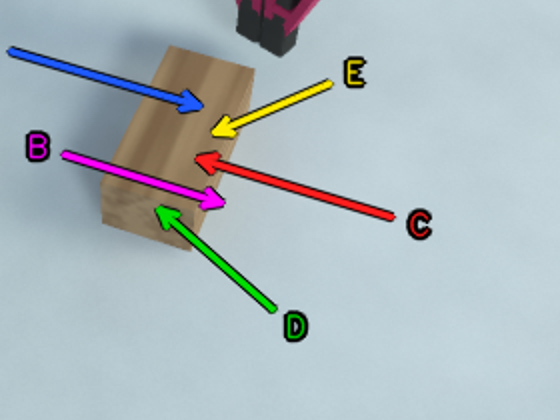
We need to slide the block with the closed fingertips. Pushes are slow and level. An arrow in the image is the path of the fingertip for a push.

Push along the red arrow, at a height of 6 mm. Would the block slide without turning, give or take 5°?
Yes

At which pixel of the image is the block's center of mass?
(179, 145)

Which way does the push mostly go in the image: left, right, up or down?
left
